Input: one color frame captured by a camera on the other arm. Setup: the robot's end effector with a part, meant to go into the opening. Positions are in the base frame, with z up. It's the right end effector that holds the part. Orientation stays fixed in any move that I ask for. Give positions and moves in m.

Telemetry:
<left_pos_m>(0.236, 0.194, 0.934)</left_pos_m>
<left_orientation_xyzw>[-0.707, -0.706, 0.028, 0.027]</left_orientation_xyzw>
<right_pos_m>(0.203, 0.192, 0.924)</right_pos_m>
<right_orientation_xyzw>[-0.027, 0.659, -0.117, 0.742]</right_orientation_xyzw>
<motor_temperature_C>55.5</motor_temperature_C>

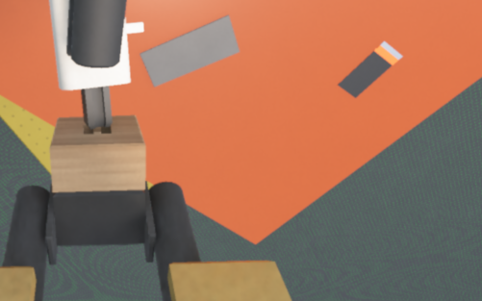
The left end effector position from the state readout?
(0.236, 0.194, 0.934)
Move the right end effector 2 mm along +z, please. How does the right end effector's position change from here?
(0.000, 0.000, 0.002)
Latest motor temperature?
55.5 C
